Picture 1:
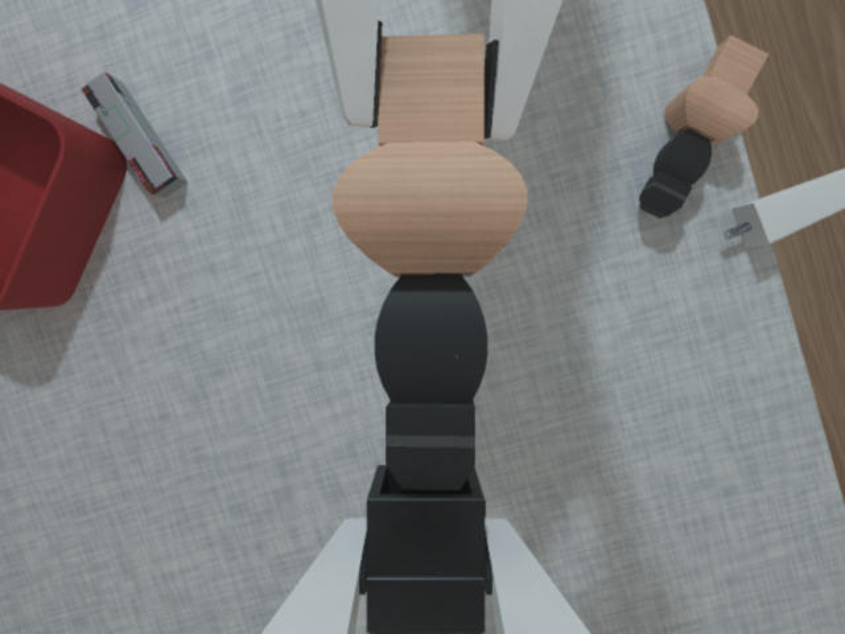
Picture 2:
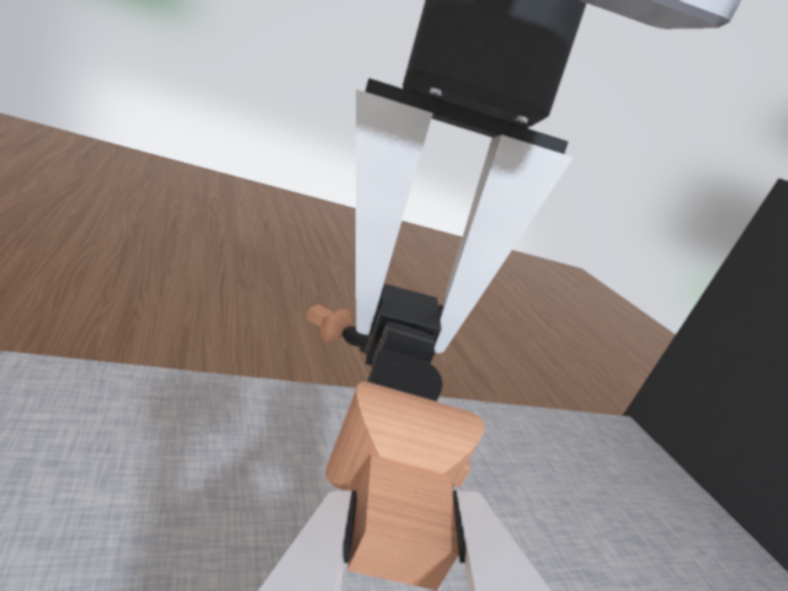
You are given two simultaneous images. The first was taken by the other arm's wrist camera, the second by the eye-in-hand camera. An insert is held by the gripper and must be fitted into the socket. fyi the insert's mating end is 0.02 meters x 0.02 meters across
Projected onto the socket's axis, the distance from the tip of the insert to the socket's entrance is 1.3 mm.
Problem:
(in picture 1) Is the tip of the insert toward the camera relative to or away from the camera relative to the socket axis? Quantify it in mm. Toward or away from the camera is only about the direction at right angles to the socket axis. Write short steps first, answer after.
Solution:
Picture 1: leading end at (431, 480), socket at (425, 480)
Picture 2: leading end at (402, 339), socket at (402, 347)
Let g be the gap along the axis, d the offset away from picture 1's camera, and s the offset to the right in picture 1
s ≈ 1.5 mm
In picture 1 it looks -0.1 mm out along the axis: 0.95 g + 0.3 d = -0.1
In picture 2 it looks -3.4 mm out along the axis: 0.54 g + 0.8 d - 0.25 s = -3.4
Solving: g = 1.4 mm, d = -4.7 mm
So: 4.7 mm toward

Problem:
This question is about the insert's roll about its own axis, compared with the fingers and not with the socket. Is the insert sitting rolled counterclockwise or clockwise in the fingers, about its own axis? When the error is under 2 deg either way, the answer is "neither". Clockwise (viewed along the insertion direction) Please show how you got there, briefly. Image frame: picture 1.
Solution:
Across its leading end, its midline runs from (404, 480) to (459, 481)
Square in the fingers, that would run from (405, 483) to (457, 478)
So it's rolled about 20° clockwise
So: Clockwise

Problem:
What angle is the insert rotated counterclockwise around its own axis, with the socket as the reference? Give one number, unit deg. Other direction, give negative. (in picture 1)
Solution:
-3

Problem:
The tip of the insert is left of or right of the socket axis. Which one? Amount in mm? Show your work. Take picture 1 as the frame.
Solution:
Leading end at (431, 480), socket at (425, 480)
Gap along the axis ≈ 1.3 mm
Pushed straight in, it lands at (431, 486)
Its miss has a component of 6.1 px right
Scale that way ≈ 4.07 px/mm
Offset = 6.1 / 4.07 = 1.5 mm
So: 1.5 mm right

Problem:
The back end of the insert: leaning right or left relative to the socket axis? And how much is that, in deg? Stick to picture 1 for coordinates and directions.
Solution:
0 deg
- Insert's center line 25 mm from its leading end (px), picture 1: (431, 377)
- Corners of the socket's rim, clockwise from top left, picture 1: (386, 467), (465, 467), (472, 494), (379, 494)
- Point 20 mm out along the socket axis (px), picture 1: (425, 400)
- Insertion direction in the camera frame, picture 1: [0.00, 1.00, 0.02]
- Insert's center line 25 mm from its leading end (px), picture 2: (402, 374)
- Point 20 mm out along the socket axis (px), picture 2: (402, 374)
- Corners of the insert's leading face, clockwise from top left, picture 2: (392, 322), (422, 331), (411, 356), (383, 347)
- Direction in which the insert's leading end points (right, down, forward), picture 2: [0.01, -0.45, 0.89]
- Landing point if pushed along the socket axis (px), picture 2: (402, 338)
